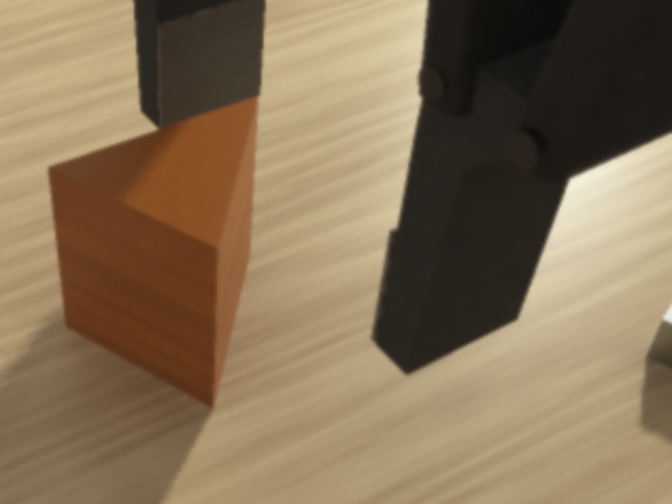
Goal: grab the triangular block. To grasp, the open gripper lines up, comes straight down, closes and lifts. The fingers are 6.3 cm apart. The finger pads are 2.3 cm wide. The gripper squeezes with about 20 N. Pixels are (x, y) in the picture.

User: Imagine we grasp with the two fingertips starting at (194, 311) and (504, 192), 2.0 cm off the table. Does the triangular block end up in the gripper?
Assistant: No.
